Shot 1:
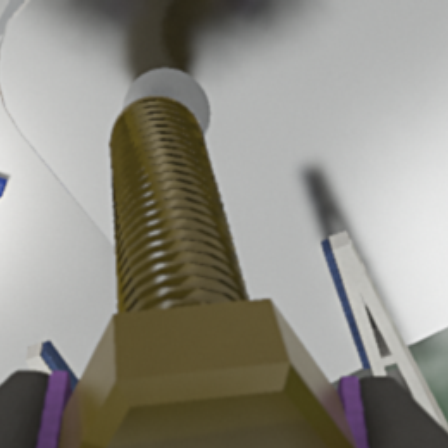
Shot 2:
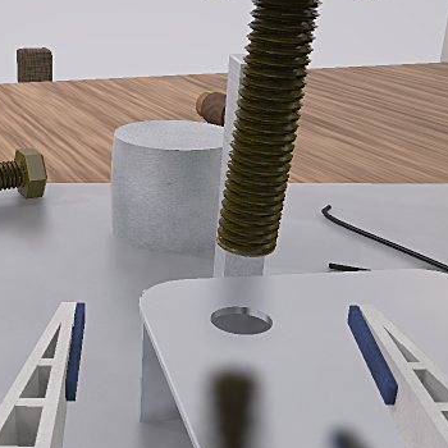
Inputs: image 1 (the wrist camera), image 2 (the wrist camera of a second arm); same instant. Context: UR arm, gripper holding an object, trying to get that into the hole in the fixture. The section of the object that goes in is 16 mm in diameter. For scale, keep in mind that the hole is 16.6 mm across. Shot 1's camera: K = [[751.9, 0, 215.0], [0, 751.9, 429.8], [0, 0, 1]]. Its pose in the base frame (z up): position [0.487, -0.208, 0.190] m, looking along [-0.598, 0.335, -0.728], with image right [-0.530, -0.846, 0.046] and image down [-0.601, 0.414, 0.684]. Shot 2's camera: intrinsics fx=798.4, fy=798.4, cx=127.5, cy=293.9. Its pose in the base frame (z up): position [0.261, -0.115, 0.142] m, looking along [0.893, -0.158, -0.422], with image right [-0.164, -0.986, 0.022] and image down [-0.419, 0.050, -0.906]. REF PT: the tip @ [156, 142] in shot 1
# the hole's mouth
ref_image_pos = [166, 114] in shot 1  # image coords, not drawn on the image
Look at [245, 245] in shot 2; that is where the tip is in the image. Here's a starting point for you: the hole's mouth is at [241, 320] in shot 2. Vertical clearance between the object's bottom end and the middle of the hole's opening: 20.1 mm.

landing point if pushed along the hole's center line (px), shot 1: [157, 98]
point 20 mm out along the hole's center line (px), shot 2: [247, 250]
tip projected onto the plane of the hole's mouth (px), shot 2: [239, 314]
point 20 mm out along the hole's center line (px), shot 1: [166, 160]
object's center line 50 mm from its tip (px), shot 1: [184, 317]
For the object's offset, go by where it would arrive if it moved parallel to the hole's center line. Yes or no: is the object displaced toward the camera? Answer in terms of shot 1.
Yes
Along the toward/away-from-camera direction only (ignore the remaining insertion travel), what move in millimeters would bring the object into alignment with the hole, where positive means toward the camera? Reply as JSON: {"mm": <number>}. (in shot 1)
{"mm": -3.0}
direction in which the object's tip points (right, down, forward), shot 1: [-0.12, -0.69, 0.72]
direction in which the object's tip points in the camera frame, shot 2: [-0.09, 0.89, 0.45]
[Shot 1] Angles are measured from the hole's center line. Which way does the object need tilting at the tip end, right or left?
Right
